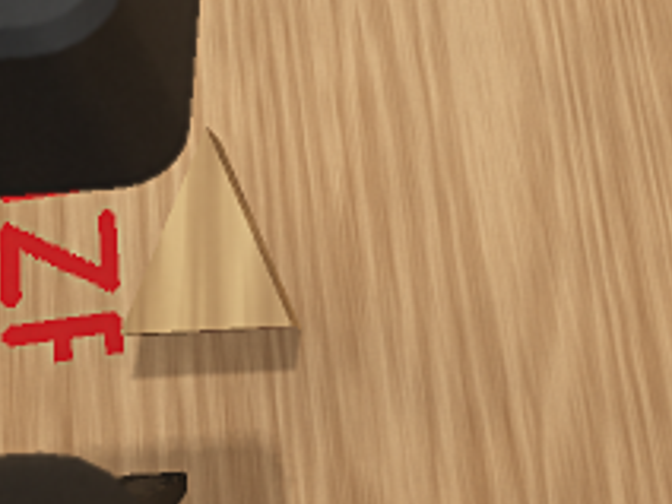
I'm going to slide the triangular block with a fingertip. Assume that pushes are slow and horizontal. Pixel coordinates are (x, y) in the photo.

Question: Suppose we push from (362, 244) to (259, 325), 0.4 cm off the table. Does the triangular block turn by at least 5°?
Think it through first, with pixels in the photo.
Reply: In the photo, it goes mostly left.
The center of mass is at (213, 263).
The push's line passes below the center of mass.
Pushing left, below the center of mass, turns it clockwise.
Answer: Yes.
